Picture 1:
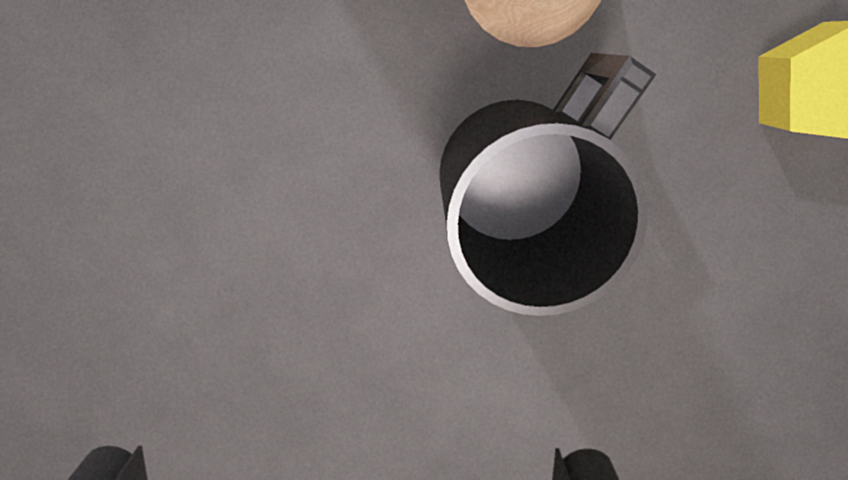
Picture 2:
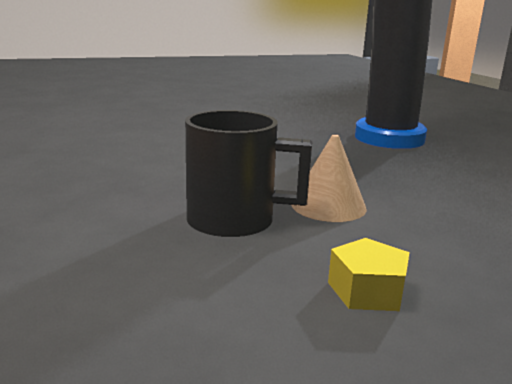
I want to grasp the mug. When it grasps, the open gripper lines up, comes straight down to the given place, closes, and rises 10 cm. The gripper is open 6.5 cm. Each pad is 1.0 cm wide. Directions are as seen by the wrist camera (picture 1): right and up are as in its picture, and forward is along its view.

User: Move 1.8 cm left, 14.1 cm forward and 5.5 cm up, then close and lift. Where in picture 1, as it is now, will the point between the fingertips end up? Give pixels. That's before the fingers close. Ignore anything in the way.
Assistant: [350, 195]

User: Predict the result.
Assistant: A finger hits the mug on the way in.

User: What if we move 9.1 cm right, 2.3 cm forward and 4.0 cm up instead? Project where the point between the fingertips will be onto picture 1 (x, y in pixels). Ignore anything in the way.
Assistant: [820, 224]
